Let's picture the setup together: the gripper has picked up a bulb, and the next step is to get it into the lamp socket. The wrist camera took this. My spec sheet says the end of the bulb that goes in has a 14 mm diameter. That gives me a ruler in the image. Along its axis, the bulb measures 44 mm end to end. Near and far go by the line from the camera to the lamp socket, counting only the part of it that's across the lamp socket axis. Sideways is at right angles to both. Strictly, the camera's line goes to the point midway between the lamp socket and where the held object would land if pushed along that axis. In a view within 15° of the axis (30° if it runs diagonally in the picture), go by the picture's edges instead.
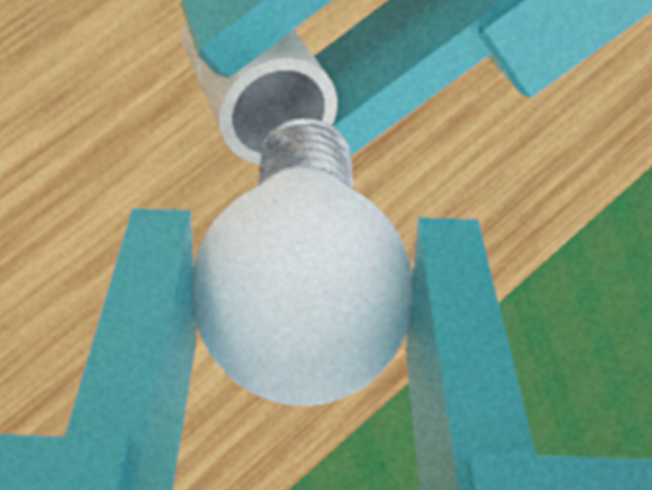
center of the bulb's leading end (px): (305, 155)
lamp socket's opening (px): (279, 113)
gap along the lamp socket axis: 7.2 mm
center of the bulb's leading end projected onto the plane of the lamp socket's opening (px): (292, 131)
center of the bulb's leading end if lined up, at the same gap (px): (292, 136)
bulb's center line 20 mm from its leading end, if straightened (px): (350, 233)
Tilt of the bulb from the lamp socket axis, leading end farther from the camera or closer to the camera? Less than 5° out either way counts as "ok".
farther
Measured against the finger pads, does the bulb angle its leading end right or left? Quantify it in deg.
0°
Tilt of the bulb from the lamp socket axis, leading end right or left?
right
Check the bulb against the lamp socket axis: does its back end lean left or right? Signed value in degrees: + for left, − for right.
16
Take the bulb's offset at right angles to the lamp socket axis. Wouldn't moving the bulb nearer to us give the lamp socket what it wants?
Yes
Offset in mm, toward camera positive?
-4.3 mm
